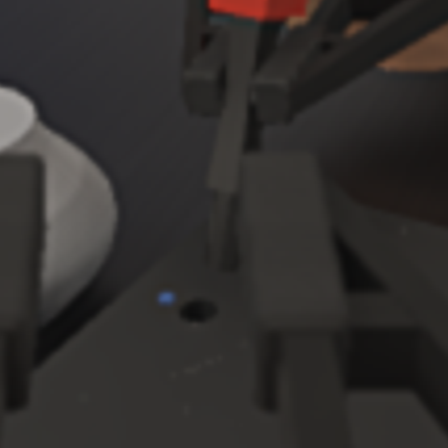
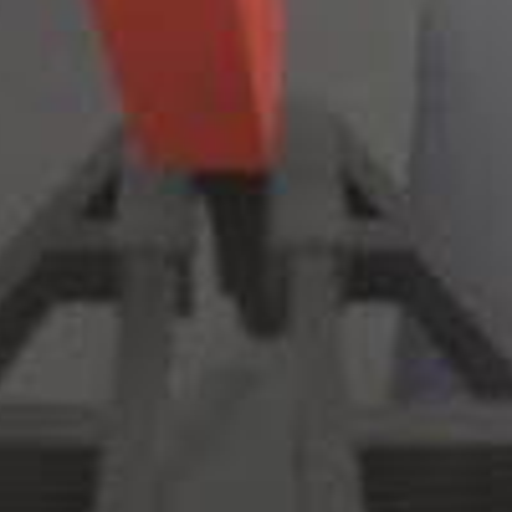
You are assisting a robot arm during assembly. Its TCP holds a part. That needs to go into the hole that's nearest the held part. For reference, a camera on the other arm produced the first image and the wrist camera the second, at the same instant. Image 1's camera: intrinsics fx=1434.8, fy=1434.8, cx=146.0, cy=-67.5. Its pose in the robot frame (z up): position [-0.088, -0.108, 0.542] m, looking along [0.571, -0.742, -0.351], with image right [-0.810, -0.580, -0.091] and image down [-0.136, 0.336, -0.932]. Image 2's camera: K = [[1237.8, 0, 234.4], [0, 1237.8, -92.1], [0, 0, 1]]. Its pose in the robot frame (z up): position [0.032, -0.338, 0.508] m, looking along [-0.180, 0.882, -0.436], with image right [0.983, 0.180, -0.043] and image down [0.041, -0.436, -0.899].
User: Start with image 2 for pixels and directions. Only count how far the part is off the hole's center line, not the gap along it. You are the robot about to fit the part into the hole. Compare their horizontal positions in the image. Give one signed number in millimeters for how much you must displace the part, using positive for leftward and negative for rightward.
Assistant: -1 mm
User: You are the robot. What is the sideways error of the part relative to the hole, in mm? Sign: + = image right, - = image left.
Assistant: -1 mm
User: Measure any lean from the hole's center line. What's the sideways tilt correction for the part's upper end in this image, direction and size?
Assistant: Right, 4°
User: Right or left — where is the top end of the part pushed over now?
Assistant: It is pushed over to the left.
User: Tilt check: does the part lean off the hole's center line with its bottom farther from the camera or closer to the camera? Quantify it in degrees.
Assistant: farther, 21 degrees
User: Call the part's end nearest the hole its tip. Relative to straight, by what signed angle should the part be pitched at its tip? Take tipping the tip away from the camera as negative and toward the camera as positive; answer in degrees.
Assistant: +21°
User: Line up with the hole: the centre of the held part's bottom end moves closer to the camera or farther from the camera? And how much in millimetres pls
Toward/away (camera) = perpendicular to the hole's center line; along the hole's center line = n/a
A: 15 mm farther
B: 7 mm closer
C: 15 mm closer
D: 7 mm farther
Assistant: D
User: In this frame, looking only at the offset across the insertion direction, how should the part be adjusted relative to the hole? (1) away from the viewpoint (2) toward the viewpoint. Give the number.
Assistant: 1
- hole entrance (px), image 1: [198, 310]
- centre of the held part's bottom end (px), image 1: [221, 266]
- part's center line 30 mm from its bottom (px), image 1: [250, 62]
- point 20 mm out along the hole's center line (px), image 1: [186, 188]
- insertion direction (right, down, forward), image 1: [0.09, 0.93, 0.35]
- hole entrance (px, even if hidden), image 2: [275, 292]
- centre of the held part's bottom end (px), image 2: [265, 317]
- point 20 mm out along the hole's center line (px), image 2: [269, 127]
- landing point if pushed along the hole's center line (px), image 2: [266, 343]
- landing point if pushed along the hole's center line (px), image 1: [222, 285]
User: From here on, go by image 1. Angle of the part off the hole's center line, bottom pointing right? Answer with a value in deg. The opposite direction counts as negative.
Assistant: -13
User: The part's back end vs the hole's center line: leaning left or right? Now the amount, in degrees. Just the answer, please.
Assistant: right, 13 degrees
